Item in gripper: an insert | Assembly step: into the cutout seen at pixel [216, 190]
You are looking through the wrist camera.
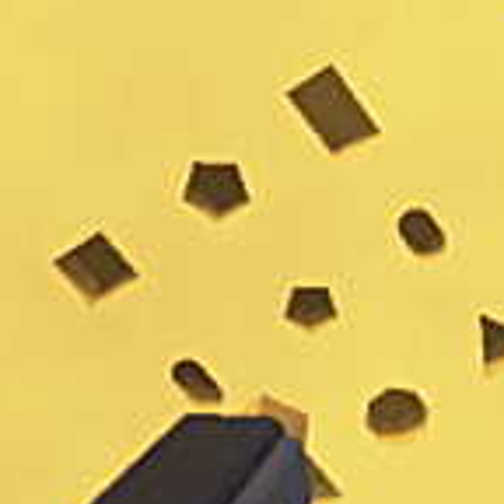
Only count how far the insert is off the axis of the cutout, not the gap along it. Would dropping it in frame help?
No
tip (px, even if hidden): (270, 427)
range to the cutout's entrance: 21.7 cm
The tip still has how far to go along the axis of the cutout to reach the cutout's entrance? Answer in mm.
Hard to tell from nearly end-on: about 55 to 78 mm. A side view would settle it.
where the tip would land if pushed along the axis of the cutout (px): (271, 288)
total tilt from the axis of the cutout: 11 degrees
